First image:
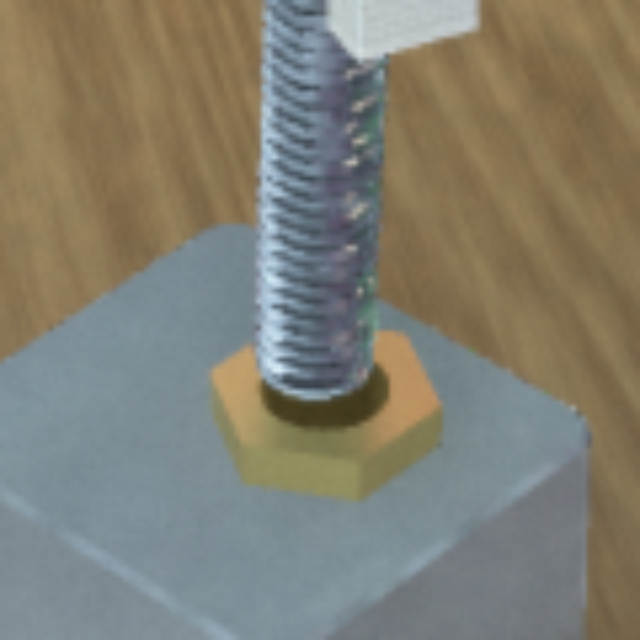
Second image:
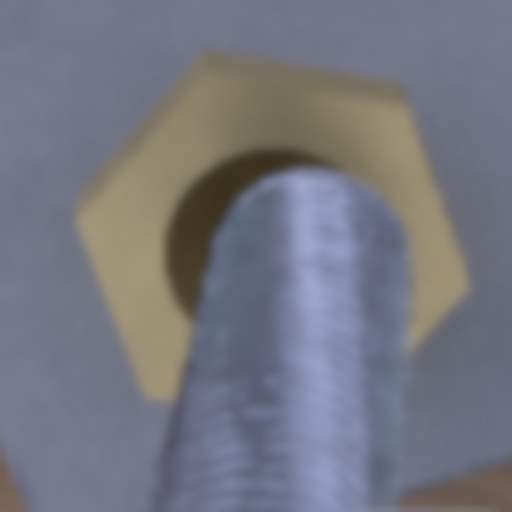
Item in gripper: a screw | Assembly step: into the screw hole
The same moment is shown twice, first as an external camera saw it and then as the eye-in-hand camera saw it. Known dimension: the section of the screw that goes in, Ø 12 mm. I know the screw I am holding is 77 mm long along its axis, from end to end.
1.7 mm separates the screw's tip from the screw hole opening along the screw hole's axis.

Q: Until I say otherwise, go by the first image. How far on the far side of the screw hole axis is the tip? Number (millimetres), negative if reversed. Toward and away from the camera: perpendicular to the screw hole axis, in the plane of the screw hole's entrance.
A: +2
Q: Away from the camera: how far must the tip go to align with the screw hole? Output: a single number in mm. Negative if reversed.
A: -2
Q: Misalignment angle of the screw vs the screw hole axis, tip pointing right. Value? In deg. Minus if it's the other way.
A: -2
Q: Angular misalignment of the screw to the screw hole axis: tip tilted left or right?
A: left
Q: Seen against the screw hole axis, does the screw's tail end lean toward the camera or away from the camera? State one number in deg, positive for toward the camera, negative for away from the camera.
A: +5
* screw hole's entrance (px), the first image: [324, 388]
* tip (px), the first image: [313, 361]
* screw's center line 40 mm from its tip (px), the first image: [325, 52]
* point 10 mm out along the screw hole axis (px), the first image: [323, 308]
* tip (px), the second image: [314, 262]
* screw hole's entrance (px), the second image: [273, 253]
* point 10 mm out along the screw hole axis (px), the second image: [278, 310]
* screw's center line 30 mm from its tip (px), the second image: [281, 452]
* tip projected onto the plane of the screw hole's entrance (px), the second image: [313, 253]
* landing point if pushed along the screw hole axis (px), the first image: [313, 375]
